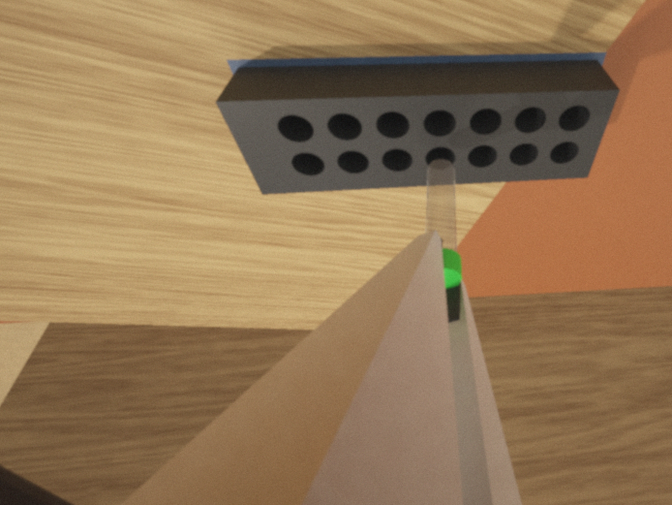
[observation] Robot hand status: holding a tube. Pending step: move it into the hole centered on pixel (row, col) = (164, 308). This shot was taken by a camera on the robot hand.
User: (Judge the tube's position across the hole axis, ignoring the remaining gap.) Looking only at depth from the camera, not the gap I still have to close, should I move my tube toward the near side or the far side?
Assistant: Toward the far side.
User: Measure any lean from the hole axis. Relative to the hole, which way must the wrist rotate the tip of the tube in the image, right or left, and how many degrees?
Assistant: Left, 3 degrees
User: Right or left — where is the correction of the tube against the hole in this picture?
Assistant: Left
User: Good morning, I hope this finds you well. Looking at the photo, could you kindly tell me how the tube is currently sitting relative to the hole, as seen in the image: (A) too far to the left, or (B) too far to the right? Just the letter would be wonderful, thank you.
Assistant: B
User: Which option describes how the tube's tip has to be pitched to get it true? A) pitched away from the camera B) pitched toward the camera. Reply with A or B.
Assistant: A
